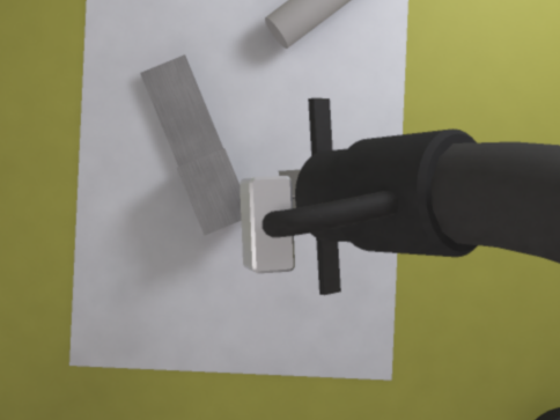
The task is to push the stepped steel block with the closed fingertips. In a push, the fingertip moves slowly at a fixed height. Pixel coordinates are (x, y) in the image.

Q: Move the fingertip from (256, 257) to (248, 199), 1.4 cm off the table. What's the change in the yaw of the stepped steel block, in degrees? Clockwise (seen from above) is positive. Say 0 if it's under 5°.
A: -10
